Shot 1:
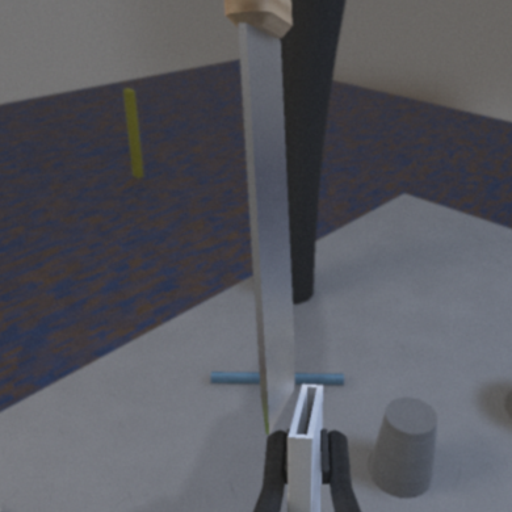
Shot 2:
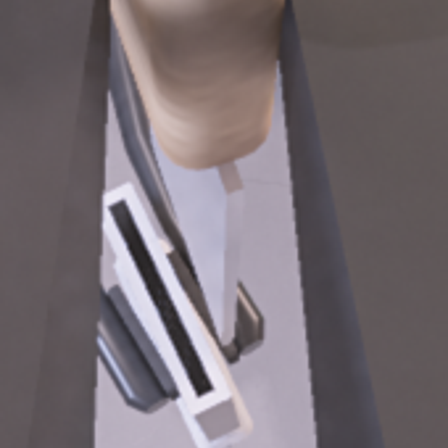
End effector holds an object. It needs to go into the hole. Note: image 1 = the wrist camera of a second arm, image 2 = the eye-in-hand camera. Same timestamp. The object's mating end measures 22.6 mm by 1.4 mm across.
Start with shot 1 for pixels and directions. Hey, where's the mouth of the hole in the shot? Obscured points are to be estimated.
x=307, y=408
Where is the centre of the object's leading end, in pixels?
x=281, y=409
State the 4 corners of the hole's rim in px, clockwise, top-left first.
x=307, y=386, x=317, y=387, x=307, y=434, x=295, y=434
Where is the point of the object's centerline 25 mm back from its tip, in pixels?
x=275, y=295
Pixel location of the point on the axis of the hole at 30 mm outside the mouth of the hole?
x=309, y=271
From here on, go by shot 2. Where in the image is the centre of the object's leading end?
x=192, y=253
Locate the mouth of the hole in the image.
x=160, y=296
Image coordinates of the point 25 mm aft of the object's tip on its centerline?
x=190, y=201
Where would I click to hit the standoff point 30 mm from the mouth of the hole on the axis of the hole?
x=140, y=253
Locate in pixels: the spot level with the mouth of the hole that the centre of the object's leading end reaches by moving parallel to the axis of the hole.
x=193, y=254
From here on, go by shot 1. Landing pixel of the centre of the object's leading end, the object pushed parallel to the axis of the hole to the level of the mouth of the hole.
x=281, y=412
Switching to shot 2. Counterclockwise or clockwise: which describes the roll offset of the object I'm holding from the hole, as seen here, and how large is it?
Clockwise, 6°.
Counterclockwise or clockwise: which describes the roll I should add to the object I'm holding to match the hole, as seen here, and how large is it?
Counterclockwise, 6°.
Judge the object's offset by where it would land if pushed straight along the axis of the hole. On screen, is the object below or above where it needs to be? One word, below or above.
above
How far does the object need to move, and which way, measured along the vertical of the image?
4.7 mm toward the bottom
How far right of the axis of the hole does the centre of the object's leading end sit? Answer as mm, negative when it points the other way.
3.6
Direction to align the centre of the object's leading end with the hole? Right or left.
left
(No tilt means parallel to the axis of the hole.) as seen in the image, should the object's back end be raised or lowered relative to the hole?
it should be lowered.
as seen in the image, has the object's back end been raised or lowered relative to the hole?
it's been raised.
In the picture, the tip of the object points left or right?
left
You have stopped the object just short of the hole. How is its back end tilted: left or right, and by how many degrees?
Right, 2°
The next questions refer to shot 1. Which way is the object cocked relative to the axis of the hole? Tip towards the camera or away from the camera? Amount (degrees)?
1 degree away
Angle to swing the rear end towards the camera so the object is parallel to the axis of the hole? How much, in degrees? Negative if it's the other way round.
-1
